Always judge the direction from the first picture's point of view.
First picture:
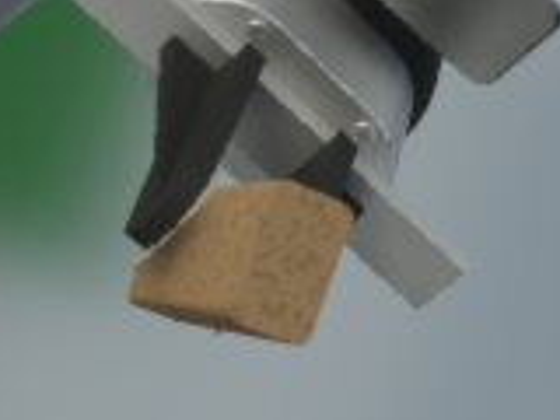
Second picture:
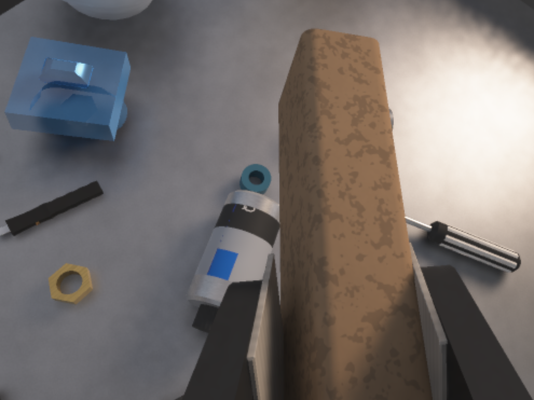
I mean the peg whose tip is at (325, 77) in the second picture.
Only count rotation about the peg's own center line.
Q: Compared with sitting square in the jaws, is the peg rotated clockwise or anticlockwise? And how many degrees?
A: anticlockwise, 18°
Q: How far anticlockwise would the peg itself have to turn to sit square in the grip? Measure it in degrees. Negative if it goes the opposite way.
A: -18
